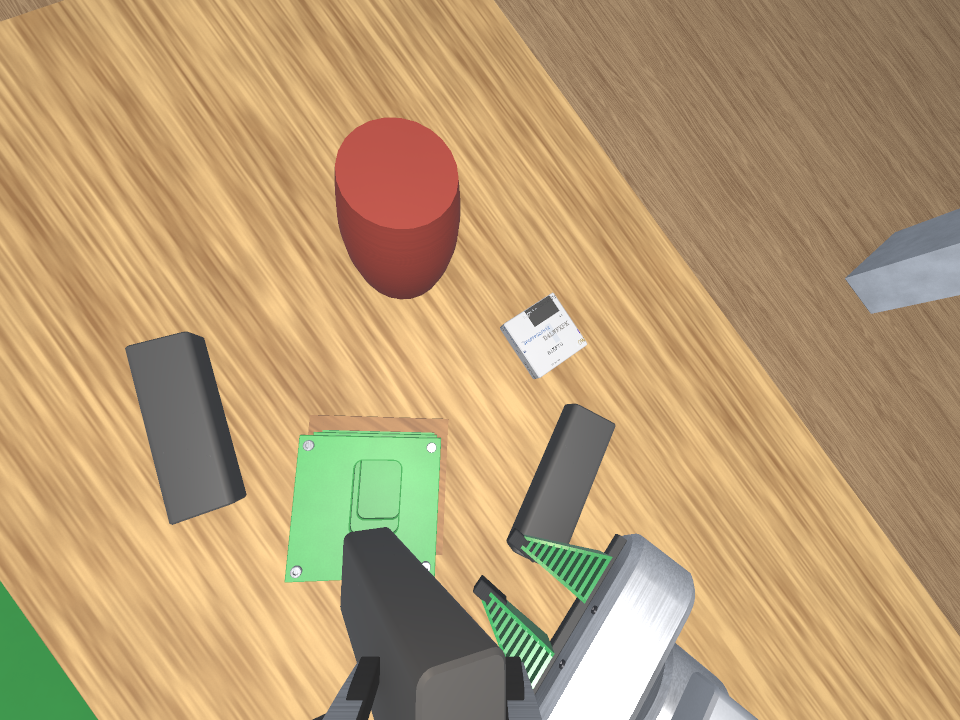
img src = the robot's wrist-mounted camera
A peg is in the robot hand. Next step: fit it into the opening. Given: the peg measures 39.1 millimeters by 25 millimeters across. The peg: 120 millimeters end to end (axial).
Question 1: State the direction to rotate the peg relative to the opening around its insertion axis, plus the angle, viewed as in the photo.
clockwise, 2°

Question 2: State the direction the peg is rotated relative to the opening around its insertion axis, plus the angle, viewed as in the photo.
counterclockwise, 2°

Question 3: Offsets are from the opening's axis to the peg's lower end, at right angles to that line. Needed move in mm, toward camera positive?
33 mm

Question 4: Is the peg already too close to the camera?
No

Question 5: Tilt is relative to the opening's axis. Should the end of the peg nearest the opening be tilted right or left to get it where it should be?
right
